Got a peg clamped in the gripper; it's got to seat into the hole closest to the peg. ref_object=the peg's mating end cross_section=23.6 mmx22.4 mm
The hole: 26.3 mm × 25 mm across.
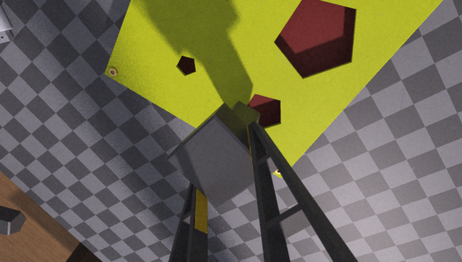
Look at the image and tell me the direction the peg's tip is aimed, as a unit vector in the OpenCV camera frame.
[0.26, -0.40, 0.88]
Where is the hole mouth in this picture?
(262, 112)
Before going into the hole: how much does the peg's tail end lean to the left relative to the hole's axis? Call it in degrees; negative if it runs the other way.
6.0
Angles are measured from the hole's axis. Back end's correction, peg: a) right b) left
a
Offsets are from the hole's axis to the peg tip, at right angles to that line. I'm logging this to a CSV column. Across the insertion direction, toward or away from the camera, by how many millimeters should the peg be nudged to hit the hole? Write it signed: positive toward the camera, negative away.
2.1
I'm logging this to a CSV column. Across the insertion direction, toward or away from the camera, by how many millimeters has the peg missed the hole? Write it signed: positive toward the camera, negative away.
-2.1
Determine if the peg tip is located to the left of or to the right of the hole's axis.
Left
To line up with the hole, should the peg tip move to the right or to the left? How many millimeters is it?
11.6 mm right
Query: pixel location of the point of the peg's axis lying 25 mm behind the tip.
(232, 136)
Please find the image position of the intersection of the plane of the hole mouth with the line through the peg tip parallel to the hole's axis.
(244, 112)
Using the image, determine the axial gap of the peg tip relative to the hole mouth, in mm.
10.6
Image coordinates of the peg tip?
(242, 119)
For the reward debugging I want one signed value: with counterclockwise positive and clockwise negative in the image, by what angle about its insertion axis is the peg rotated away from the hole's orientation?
-13.4°
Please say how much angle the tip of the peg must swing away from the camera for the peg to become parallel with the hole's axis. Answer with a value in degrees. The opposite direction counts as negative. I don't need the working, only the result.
-2.7
